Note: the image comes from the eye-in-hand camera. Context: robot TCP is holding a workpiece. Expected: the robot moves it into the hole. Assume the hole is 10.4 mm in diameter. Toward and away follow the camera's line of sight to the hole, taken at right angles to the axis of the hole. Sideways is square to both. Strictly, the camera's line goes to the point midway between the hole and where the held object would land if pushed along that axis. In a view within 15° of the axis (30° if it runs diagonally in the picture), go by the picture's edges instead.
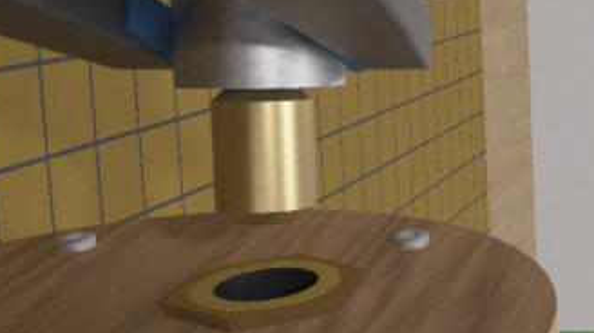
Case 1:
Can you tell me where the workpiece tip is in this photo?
[267, 220]
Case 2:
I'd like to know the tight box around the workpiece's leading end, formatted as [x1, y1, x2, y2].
[231, 216, 302, 225]
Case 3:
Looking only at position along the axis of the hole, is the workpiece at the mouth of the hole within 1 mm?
no
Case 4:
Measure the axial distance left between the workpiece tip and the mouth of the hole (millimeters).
7 mm
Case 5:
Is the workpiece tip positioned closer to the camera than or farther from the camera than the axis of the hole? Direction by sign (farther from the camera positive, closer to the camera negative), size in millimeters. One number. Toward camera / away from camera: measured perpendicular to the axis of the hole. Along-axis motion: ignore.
-1
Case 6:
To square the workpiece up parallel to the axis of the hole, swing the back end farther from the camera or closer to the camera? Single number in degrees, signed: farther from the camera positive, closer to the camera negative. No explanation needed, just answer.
-10
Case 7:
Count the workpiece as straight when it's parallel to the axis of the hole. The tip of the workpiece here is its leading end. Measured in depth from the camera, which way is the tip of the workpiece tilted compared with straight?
Toward the camera
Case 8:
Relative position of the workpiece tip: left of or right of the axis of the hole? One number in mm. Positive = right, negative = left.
+1
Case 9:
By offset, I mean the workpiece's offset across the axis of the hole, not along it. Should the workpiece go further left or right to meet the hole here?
left
